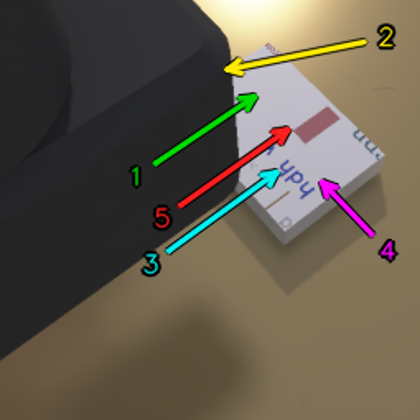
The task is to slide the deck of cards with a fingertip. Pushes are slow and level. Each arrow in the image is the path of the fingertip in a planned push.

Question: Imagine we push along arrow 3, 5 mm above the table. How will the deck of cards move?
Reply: It slides, and turns counterclockwise by about 20° (seen from above).
